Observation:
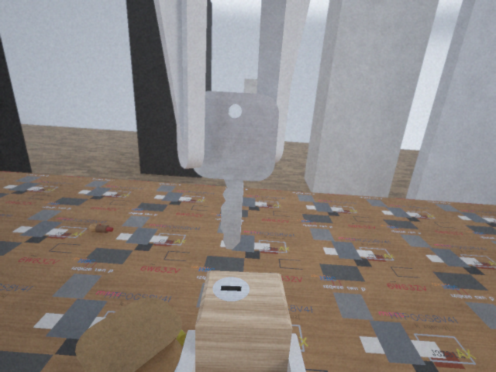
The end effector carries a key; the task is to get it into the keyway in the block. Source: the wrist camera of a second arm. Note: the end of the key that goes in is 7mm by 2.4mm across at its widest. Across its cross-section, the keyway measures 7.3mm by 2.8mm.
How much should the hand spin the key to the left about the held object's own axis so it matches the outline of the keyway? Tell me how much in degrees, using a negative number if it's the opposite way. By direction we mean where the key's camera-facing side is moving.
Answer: -3
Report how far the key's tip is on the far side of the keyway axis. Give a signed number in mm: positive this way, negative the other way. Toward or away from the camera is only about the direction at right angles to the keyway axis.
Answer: 2.0
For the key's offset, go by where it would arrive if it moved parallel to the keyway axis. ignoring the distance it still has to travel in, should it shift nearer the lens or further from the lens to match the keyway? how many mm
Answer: nearer the lens, 2.0 mm
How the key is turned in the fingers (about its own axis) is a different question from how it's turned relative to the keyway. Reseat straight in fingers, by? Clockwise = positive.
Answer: -31°
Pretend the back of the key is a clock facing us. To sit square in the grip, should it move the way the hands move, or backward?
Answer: It should move backward, 31°.
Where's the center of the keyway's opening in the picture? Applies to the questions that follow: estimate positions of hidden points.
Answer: (231, 288)
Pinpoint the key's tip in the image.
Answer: (229, 247)
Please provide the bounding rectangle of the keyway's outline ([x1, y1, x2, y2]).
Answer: [220, 285, 241, 291]
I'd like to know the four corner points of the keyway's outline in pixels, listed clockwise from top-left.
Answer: (221, 285), (241, 286), (241, 291), (220, 290)
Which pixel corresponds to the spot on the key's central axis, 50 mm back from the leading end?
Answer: (235, 93)
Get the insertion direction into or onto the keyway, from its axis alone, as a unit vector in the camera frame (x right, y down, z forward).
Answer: [-0.06, 0.96, 0.29]
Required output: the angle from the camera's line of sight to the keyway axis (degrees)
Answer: 52°
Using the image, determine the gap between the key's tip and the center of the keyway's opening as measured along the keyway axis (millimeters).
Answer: 15.2 mm
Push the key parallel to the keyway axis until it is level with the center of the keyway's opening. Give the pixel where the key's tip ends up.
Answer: (228, 284)
